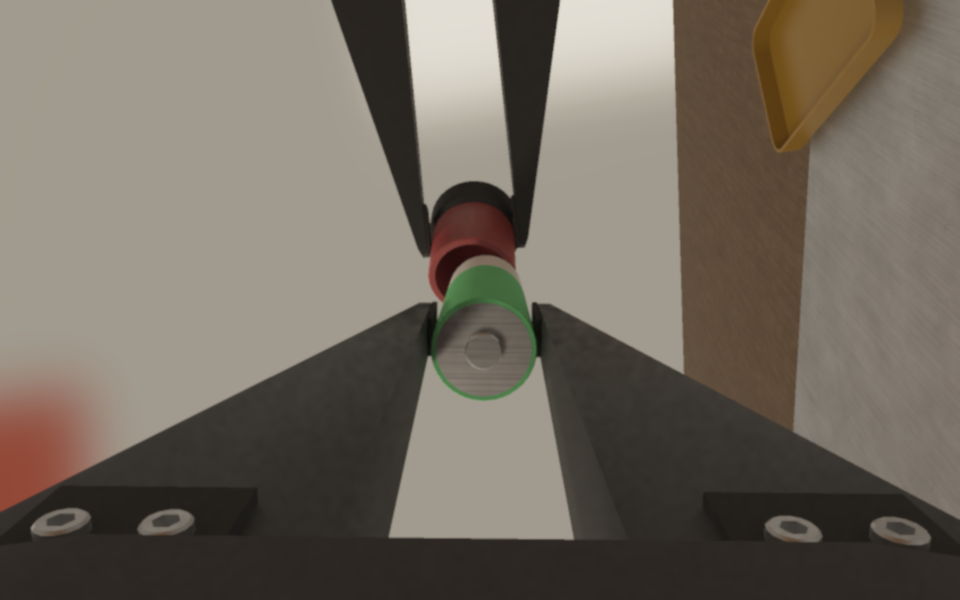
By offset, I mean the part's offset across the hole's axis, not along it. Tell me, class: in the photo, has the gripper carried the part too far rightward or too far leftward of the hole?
It has carried it too far rightward.
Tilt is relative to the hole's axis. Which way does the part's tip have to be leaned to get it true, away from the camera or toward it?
Toward
